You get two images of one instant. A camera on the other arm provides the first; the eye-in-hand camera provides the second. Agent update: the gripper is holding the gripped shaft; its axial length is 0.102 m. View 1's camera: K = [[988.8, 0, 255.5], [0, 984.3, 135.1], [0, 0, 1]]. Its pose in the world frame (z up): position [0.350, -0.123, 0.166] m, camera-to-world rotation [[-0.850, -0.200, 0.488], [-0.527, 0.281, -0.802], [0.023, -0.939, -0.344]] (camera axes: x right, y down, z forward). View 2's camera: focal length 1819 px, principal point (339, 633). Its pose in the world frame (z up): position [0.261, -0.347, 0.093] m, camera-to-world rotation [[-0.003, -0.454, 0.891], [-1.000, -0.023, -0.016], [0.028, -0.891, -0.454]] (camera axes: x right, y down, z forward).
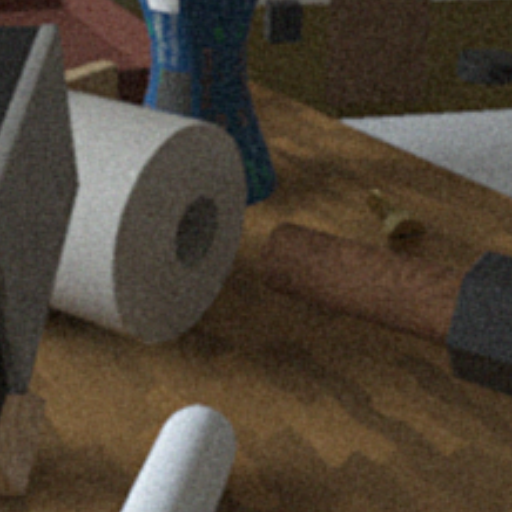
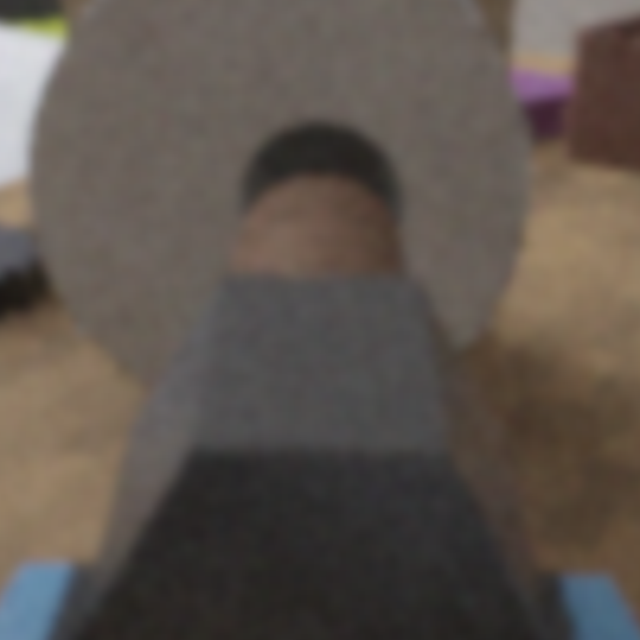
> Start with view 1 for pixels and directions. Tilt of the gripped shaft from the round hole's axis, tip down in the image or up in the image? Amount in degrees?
0 degrees

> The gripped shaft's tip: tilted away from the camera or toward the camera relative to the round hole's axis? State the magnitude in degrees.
0 degrees
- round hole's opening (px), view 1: (196, 231)
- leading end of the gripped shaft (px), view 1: (277, 255)
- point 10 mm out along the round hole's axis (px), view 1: (224, 240)
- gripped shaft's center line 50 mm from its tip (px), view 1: (439, 304)
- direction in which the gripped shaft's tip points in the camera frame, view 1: [-0.85, -0.20, 0.49]
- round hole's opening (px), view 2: (320, 205)
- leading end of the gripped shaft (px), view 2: (319, 261)
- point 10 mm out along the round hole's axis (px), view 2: (320, 224)
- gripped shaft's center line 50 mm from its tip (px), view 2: (318, 400)
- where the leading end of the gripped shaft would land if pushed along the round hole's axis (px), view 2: (320, 205)
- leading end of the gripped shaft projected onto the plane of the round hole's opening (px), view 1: (197, 231)
